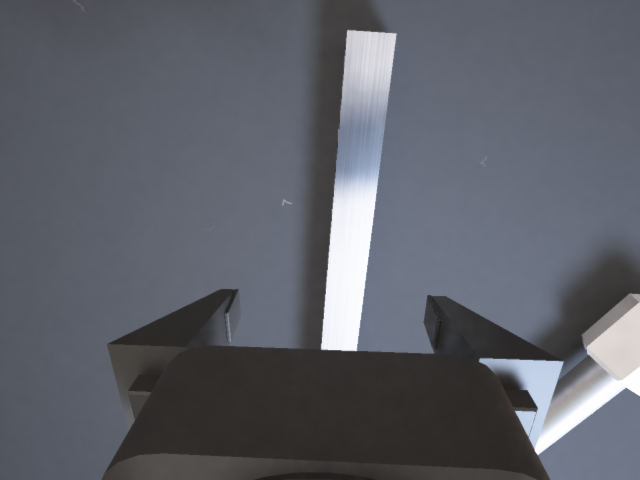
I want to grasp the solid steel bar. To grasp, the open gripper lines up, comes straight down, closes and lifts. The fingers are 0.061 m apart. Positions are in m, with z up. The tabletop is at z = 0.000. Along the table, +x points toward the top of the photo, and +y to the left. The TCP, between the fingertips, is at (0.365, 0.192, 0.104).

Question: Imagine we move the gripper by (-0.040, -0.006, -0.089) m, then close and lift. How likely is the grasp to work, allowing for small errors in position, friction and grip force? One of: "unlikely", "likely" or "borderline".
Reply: likely

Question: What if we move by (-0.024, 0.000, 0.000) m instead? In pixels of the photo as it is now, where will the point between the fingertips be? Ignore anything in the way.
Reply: (331, 364)

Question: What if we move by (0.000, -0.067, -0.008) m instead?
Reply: (528, 296)

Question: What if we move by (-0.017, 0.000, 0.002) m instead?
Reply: (331, 351)
